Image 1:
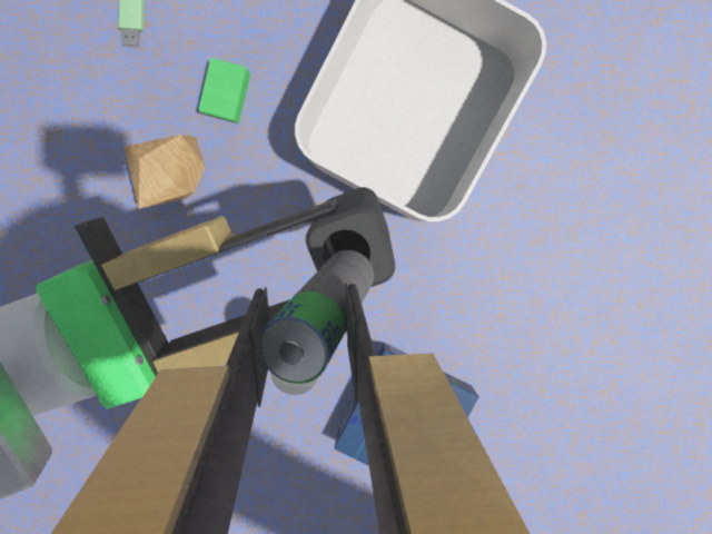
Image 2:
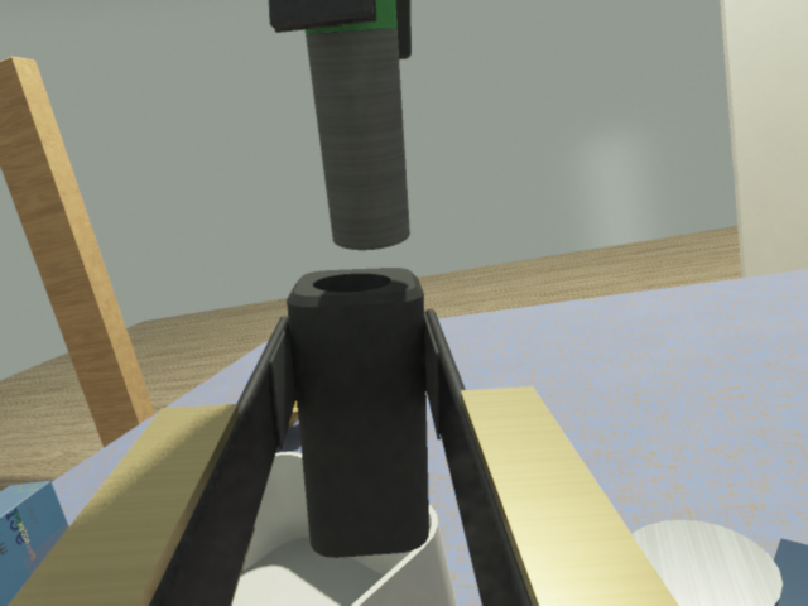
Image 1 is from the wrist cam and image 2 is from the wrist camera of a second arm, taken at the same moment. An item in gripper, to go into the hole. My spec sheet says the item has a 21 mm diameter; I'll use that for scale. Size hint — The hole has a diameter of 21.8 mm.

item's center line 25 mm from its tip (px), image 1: (333, 295)
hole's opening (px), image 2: (352, 282)
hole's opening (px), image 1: (345, 253)

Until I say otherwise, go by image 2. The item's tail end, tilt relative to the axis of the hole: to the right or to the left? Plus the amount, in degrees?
left, 3 degrees
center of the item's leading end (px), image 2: (371, 237)
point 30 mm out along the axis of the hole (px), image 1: (342, 273)
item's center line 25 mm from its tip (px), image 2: (362, 142)

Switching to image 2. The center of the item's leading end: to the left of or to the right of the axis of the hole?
right

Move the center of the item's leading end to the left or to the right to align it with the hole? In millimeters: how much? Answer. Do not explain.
left, 5.9 mm
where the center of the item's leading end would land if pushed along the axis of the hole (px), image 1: (350, 266)
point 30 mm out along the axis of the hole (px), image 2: (345, 170)
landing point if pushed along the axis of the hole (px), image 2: (373, 281)

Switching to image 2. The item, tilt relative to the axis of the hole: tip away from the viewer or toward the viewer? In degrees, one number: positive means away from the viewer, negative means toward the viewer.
11

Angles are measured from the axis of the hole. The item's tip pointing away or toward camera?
away
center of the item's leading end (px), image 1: (349, 274)
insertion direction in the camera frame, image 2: [0.03, 0.96, 0.27]
